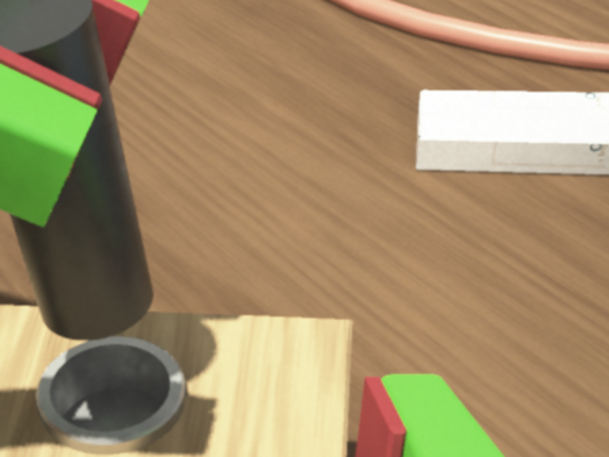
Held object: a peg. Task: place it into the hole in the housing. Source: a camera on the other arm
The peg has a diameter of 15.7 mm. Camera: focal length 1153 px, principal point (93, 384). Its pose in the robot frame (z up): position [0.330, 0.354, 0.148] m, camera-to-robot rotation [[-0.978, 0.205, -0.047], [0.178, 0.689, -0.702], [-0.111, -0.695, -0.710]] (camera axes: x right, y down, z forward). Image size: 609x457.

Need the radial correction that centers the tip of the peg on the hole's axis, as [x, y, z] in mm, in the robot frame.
[0.4, 5.6, 0.0]
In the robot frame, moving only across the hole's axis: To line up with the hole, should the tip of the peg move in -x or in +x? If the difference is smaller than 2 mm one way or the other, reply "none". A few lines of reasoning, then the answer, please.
Move right ≈ 0.1 mm, along [-1.00, 0.09, 0.00]
Move away from the camera ≈ -5.6 mm, along [-0.09, -1.00, 0.00]
x: 0.1 × -1.0 + -5.6 × -0.09 = 0.4 mm
Answer: none
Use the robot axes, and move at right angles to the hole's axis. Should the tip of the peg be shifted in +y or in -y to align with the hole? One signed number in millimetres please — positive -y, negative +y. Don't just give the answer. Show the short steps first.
Move right ≈ 0.1 mm, along [-1.00, 0.09, 0.00]
Move away from the camera ≈ -5.6 mm, along [-0.09, -1.00, 0.00]
y: 0.1 × 0.09 + -5.6 × -1.0 = 5.6 mm
Answer: -5.6
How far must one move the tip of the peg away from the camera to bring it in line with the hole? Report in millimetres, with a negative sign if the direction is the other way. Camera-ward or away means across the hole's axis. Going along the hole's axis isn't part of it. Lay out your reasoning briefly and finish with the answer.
Tip at (96, 301), hole at (109, 386)
Gap along the axis ≈ 11.0 mm
Pushed straight in, it lands at (105, 358)
Its miss has a component of 28.0 px away from the camera
Scale that way ≈ 4.98 px/mm
Offset = 28.0 / 4.98 = 5.6 mm
Answer: -5.6
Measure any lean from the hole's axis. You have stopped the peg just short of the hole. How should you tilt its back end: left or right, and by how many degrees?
Right, 5°
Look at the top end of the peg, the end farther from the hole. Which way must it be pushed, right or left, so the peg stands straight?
Right
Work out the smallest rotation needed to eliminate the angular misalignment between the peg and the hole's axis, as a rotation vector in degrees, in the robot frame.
[-2, -5, 0]
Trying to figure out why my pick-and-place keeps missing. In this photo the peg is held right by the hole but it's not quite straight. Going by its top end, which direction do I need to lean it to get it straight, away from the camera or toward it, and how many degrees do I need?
Toward the camera, 2°
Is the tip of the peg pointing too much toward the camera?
Yes
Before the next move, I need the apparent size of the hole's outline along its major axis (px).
121 px
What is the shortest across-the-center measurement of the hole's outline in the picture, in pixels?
86 px
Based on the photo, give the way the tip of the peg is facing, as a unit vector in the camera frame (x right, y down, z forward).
[0.20, 0.70, 0.68]
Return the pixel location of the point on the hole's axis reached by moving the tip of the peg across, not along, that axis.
(101, 328)
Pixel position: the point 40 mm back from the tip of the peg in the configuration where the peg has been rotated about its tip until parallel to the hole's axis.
(57, 34)
